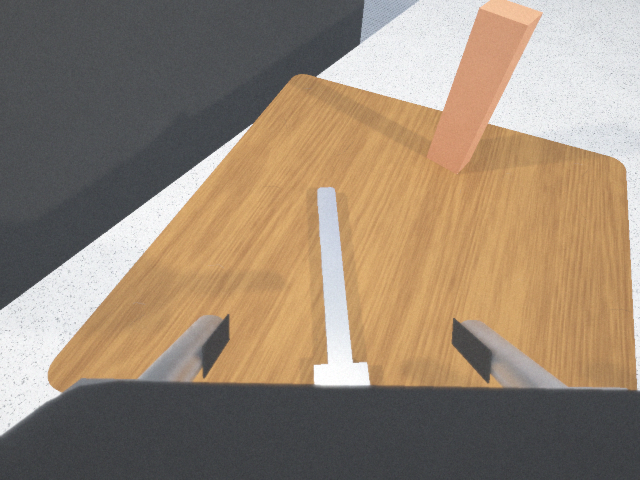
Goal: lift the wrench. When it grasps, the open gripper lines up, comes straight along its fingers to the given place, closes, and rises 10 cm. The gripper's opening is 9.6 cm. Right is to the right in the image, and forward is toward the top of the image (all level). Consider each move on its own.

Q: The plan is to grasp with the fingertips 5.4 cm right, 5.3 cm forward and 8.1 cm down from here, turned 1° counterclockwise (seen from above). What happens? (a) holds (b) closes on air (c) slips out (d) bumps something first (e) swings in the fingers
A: d

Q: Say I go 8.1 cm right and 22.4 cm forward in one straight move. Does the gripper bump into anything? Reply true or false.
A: true

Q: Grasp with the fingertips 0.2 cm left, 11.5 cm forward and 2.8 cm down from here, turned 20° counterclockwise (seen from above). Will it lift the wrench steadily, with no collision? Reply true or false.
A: false

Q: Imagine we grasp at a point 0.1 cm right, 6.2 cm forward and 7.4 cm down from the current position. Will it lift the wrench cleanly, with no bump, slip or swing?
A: Yes

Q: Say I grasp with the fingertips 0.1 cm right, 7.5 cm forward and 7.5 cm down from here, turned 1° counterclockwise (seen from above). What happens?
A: It's held firmly, and lifts cleanly.

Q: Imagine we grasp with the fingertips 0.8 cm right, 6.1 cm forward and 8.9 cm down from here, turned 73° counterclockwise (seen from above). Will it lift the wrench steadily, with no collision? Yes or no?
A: No

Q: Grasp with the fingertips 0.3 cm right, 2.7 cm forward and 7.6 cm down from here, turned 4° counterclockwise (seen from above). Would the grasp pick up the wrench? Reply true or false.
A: true

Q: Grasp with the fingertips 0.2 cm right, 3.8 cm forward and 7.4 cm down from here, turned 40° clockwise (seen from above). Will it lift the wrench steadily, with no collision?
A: No

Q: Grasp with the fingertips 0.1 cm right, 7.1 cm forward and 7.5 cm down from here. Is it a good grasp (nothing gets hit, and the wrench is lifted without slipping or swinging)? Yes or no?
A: Yes

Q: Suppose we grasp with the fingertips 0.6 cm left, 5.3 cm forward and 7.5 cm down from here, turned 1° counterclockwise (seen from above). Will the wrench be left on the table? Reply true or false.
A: false

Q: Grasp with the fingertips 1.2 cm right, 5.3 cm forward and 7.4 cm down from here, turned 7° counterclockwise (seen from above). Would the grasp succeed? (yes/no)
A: yes
